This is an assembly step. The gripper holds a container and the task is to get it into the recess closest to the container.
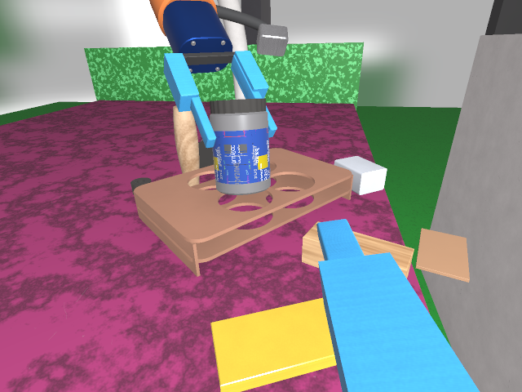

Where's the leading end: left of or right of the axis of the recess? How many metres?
left, 0.0012 m
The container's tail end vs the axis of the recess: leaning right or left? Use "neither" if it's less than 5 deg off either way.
neither
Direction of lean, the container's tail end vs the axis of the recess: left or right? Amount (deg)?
left, 1 deg
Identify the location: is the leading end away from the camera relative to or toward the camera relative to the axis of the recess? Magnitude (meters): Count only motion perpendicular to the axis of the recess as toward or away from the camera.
Can't tell exactly from this view: somewhere between 0.0090 m toward and 0.0020 m away. A closer look or another angle would help.
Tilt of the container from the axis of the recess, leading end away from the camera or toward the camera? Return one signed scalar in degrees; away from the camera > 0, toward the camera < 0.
-9
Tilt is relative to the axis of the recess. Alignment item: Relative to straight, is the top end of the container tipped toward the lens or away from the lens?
The top end is tipped 9° away from the lens.
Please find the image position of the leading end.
(243, 187)
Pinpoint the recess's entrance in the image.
(245, 197)
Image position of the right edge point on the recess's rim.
(272, 196)
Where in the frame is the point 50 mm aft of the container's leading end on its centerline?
(240, 140)
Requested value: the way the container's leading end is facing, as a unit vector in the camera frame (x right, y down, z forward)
[0.05, 0.96, 0.29]
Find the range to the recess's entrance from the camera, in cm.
34.0 cm
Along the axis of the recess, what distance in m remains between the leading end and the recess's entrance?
0.0122 m
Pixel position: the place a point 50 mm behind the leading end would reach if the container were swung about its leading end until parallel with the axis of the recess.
(241, 142)
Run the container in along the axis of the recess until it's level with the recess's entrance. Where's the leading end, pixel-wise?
(244, 197)
